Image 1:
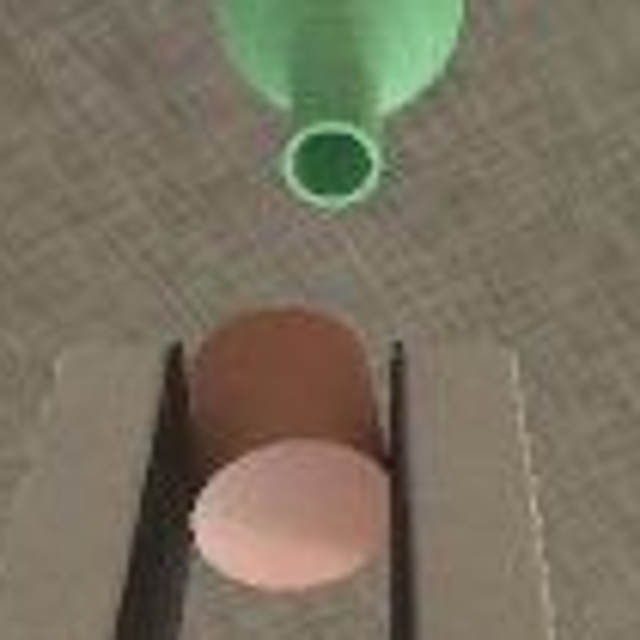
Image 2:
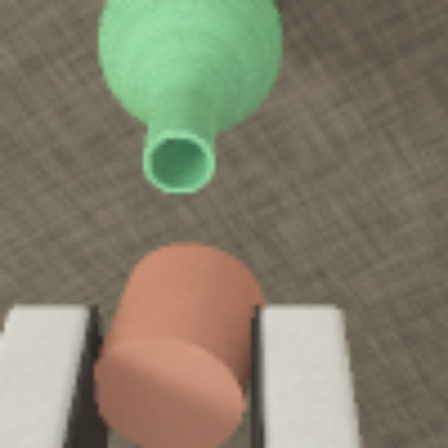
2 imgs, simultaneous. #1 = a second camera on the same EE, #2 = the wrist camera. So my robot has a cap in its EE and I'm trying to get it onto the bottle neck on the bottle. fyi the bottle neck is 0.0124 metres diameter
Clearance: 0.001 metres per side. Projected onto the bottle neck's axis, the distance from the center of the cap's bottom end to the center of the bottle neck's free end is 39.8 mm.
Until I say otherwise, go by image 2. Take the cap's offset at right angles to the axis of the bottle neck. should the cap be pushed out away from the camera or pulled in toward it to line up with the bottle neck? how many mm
pushed out away from the camera, 2.0 mm

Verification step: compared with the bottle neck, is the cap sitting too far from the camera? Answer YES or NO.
NO

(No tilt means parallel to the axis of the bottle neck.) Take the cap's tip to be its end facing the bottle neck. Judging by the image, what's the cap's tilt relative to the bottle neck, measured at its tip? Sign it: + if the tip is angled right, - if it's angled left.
8°
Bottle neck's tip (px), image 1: (331, 165)
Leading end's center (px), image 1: (278, 378)
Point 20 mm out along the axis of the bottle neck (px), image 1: (326, 255)
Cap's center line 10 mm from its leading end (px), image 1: (287, 445)
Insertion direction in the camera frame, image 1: [0.00, -0.57, 0.82]
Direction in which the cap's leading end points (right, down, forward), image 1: [-0.14, -0.56, 0.81]
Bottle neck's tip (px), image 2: (178, 163)
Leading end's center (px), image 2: (195, 299)
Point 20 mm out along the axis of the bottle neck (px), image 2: (172, 228)
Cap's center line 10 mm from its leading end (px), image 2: (181, 346)
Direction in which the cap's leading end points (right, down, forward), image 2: [0.15, -0.55, 0.82]
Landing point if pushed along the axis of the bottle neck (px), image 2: (204, 155)
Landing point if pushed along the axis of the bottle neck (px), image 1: (296, 175)

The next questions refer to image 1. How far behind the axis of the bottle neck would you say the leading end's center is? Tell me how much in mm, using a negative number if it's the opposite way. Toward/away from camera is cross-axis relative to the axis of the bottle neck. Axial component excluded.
2.0

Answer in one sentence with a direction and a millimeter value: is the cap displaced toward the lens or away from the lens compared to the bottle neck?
It is displaced 2.0 mm away from the lens.
